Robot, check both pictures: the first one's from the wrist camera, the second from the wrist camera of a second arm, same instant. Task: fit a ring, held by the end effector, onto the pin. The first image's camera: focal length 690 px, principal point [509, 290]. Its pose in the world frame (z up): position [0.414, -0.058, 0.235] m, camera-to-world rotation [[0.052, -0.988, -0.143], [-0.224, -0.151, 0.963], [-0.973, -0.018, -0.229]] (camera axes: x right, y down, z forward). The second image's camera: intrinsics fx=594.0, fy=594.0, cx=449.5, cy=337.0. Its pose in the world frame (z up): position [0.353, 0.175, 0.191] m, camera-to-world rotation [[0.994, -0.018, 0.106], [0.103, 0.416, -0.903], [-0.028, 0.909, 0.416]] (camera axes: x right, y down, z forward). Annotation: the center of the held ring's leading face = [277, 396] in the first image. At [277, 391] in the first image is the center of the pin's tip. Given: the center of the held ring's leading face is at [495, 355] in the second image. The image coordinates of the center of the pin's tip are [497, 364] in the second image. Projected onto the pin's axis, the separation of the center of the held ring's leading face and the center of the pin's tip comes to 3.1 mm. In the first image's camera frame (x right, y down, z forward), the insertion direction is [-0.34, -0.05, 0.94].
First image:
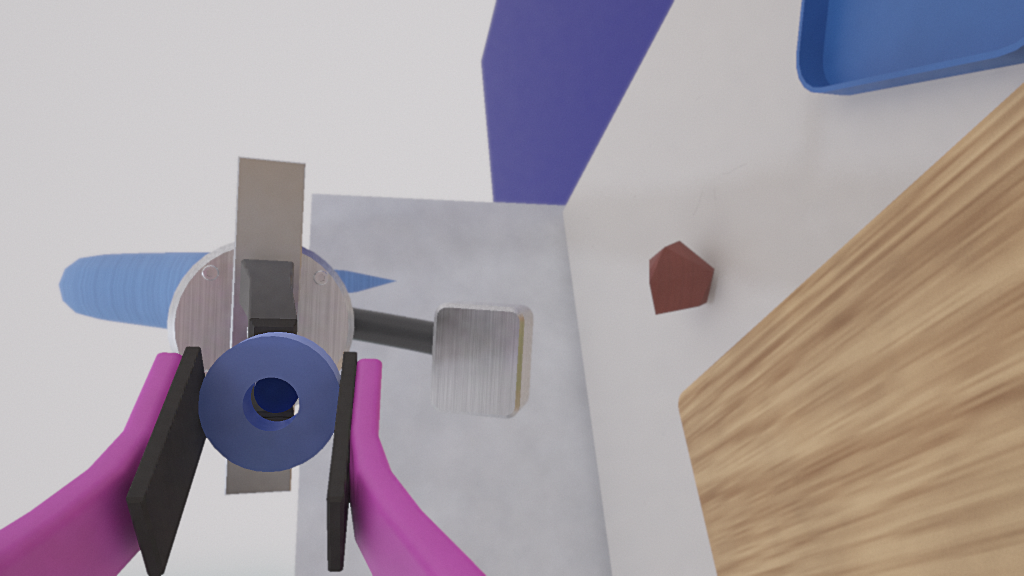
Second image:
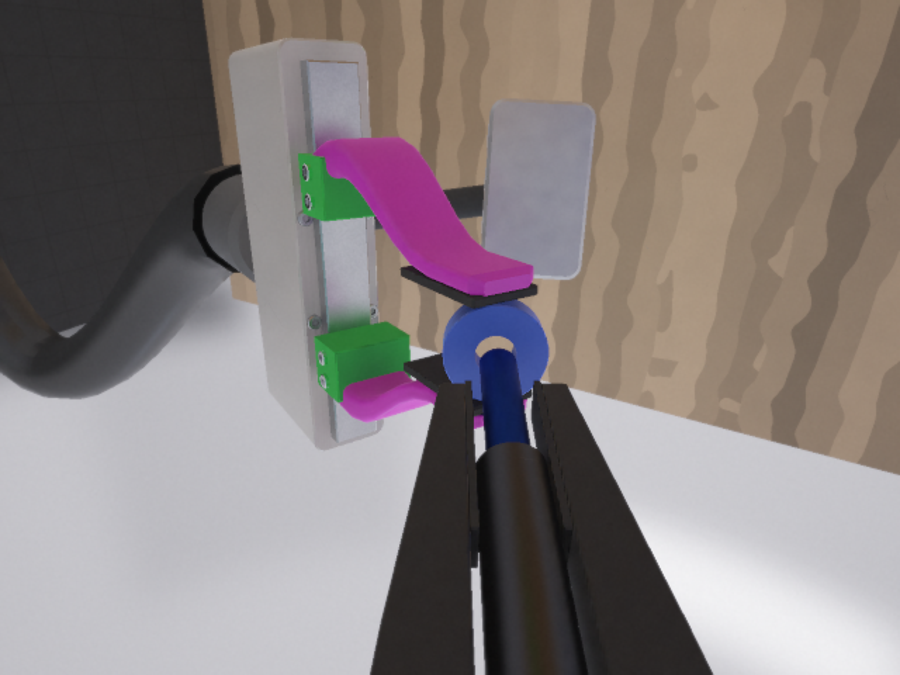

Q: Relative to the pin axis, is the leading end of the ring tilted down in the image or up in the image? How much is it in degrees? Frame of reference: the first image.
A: 1° down

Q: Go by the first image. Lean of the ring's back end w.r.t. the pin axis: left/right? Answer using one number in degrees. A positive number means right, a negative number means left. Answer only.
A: -10

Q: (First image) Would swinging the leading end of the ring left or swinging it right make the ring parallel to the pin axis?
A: left

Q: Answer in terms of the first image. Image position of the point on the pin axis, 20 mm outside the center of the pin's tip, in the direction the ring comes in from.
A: [280, 416]

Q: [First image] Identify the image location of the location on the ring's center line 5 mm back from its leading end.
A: [273, 401]

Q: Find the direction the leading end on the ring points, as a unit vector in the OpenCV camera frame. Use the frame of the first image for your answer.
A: [-0.17, -0.04, 0.98]

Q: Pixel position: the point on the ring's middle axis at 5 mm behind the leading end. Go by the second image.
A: [494, 346]

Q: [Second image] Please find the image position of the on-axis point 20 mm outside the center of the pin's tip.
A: [492, 316]

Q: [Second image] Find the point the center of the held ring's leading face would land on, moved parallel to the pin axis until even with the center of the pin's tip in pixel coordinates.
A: [496, 363]

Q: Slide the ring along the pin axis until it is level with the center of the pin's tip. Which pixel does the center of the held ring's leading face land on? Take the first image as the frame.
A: [277, 392]
